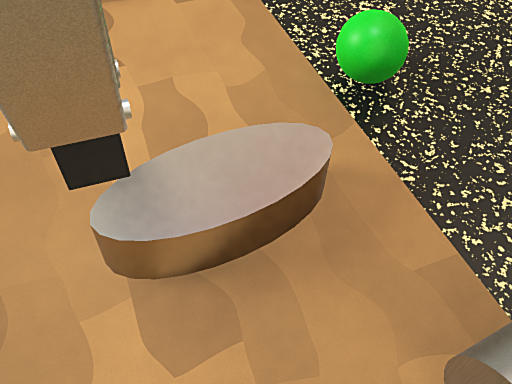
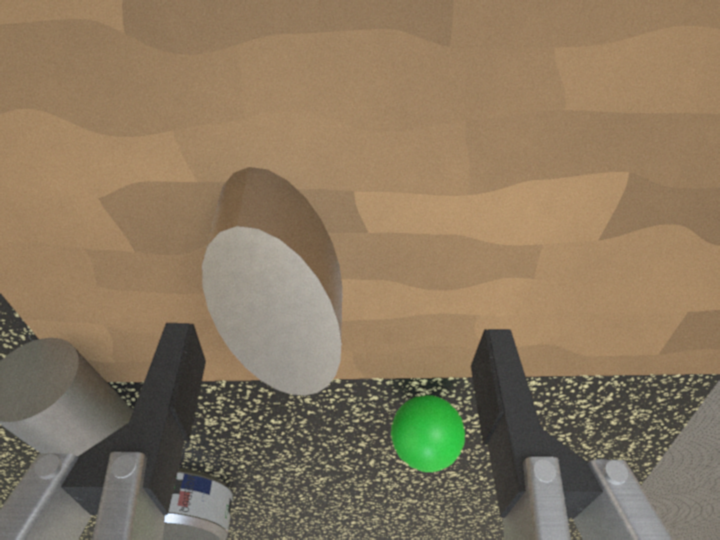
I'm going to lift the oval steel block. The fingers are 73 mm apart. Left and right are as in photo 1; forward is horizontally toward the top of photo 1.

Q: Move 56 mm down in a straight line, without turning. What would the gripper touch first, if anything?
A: The oval steel block
